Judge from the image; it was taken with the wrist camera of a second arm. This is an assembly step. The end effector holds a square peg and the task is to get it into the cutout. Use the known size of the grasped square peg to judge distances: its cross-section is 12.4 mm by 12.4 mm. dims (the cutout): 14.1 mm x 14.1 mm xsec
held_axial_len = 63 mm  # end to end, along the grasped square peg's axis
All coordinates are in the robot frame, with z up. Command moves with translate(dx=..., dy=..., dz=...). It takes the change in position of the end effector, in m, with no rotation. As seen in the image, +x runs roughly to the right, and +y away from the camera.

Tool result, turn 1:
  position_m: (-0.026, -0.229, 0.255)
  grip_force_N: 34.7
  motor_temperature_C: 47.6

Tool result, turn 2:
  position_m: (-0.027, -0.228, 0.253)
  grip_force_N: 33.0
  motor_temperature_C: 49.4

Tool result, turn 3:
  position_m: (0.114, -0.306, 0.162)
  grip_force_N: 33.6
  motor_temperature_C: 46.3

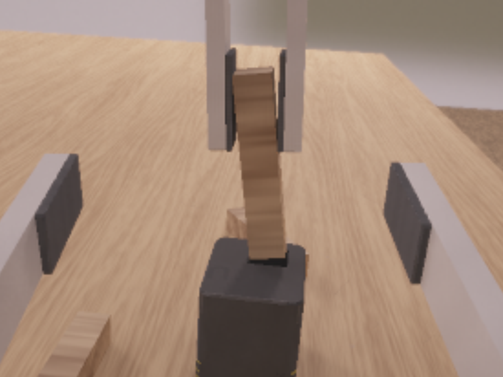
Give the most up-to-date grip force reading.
33.6 N

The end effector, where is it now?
(0.114, -0.306, 0.162)

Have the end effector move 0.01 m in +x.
translate(dx=0.010, dy=0.000, dz=0.000)

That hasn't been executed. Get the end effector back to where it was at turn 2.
translate(dx=-0.141, dy=0.078, dz=0.091)
